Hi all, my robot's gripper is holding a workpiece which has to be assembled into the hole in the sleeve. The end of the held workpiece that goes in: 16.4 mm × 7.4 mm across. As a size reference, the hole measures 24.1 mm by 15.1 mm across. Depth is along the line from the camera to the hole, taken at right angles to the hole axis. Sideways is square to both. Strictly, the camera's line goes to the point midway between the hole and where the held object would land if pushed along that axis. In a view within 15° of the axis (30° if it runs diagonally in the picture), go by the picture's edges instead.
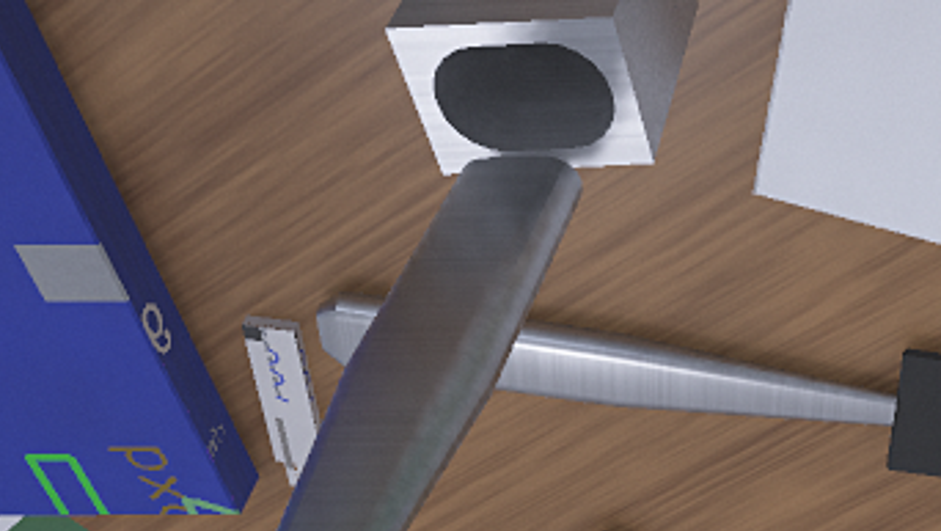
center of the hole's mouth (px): (524, 98)
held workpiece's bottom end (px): (528, 170)
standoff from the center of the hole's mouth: 0.3 cm
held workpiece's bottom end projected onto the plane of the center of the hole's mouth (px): (533, 158)
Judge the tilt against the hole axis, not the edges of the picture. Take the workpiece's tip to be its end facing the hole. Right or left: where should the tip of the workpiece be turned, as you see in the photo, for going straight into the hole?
left
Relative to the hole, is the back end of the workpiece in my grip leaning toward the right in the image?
No
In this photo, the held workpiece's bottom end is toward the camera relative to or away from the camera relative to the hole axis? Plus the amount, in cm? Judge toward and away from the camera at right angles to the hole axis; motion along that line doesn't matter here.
away, 0.8 cm
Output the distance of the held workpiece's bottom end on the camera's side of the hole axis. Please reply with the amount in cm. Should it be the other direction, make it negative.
-0.8
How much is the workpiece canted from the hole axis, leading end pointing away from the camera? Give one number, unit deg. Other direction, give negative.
3
